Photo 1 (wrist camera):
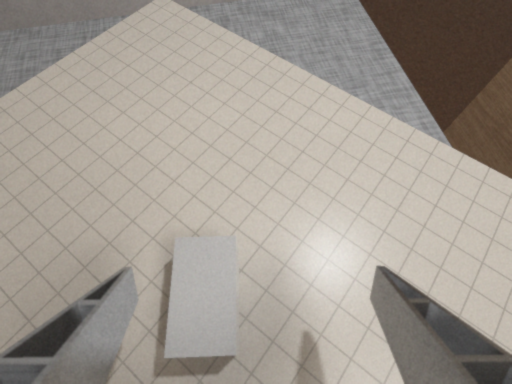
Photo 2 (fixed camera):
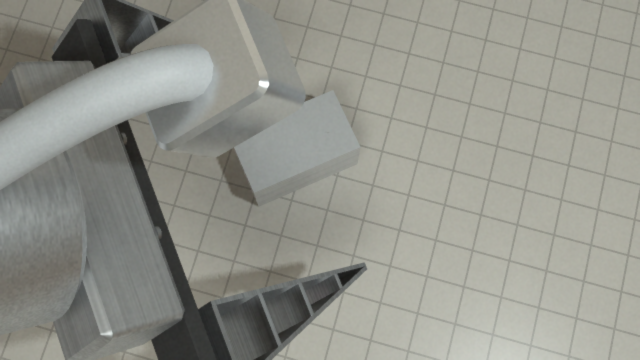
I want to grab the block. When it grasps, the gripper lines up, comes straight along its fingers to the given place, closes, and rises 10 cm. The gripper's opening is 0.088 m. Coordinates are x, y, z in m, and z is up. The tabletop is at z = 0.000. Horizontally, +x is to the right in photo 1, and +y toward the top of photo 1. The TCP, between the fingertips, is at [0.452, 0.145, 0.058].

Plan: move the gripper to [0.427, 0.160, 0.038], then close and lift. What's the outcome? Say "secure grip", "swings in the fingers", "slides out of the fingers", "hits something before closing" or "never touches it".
never touches it
